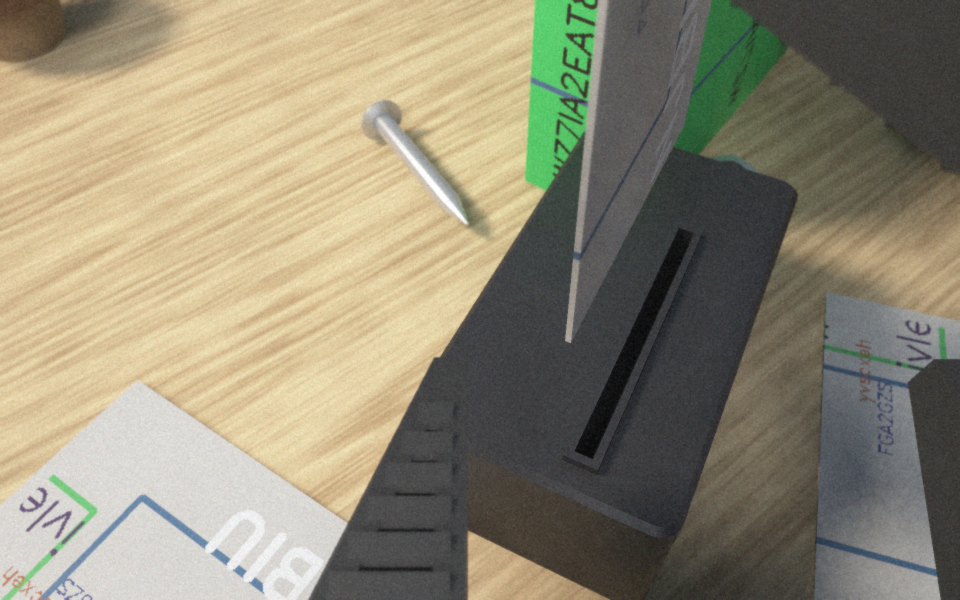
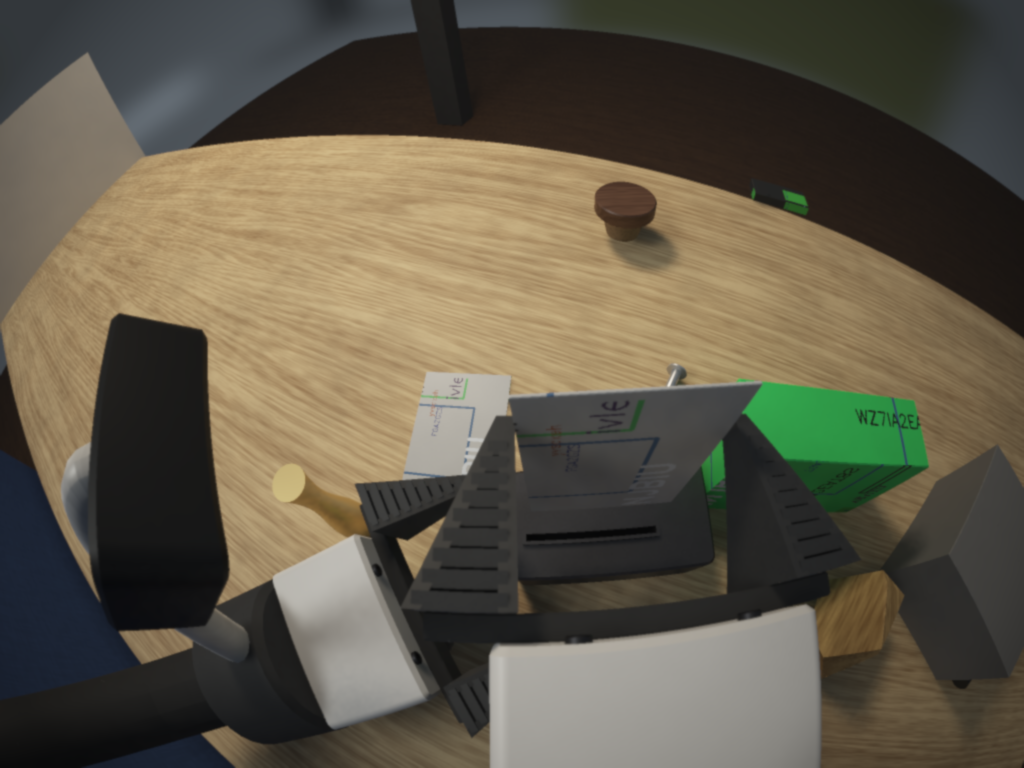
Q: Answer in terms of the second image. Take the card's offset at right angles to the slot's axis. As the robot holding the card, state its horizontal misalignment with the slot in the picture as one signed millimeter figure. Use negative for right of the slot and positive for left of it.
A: -2 mm
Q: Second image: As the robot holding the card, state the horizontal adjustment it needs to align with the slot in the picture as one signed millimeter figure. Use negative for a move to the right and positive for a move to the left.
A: +2 mm
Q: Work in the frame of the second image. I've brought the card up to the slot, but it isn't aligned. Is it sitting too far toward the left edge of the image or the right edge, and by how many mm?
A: The right edge, 2 mm
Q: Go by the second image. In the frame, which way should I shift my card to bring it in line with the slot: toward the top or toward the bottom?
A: bottom
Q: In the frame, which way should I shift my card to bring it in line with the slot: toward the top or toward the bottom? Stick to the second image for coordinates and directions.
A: bottom
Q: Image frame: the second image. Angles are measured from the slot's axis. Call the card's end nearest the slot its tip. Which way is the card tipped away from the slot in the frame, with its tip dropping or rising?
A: dropping
